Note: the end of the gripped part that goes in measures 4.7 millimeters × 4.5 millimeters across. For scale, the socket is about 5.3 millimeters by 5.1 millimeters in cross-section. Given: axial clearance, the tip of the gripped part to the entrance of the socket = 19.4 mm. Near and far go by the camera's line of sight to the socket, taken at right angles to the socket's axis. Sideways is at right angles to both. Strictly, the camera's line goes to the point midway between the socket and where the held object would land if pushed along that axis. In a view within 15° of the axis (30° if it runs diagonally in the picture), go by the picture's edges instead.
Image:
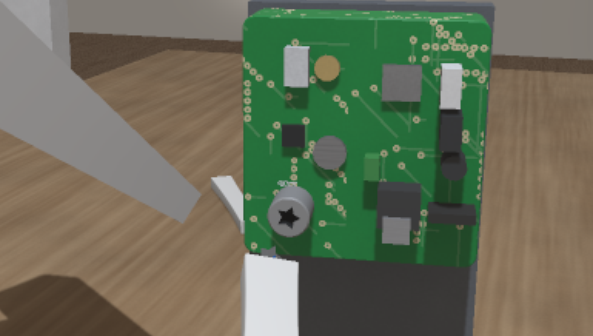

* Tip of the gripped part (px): (269, 255)
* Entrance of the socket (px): (288, 218)
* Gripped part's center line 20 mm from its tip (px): (269, 302)
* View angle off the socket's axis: 22 degrees
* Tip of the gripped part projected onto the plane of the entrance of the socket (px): (284, 221)

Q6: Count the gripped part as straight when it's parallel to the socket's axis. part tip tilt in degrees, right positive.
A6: -9

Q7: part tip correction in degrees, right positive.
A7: 9

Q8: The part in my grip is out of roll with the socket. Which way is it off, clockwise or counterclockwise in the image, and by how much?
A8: Clockwise, by 10°.

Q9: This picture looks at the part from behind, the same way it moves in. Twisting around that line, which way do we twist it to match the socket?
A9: Counterclockwise.

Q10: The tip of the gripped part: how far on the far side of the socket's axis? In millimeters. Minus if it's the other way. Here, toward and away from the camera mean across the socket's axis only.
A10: 1.1

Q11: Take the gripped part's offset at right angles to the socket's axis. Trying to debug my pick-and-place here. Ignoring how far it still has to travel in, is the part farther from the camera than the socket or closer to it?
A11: Farther
